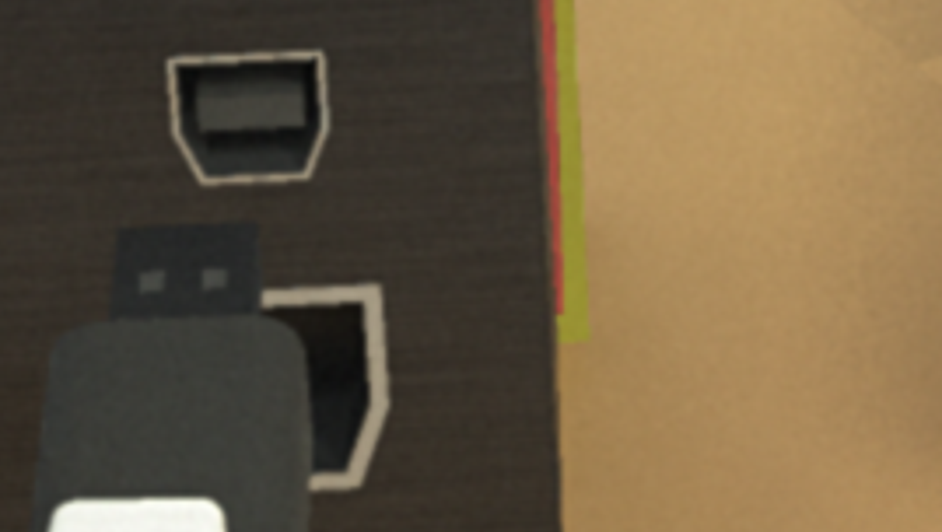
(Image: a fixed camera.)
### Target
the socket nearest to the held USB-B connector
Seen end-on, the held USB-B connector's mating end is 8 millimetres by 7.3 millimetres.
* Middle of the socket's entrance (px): (250, 118)
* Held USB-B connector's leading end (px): (192, 273)
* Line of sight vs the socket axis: 27°
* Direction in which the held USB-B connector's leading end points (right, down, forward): [-0.09, -0.53, 0.84]
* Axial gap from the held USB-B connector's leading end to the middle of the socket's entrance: 20 mm
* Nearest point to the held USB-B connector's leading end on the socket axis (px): (237, 271)
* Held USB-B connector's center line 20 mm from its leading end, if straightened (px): (175, 449)
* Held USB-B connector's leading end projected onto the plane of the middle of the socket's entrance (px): (208, 119)

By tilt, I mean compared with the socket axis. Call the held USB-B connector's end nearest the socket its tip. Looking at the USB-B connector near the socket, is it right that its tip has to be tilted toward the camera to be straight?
No

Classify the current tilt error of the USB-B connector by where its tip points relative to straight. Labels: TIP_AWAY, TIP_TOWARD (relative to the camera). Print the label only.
TIP_TOWARD

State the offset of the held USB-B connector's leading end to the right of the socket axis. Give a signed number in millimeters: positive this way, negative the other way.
-3

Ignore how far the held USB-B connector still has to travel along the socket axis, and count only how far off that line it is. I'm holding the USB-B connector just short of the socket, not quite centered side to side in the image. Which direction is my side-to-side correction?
Rightward.
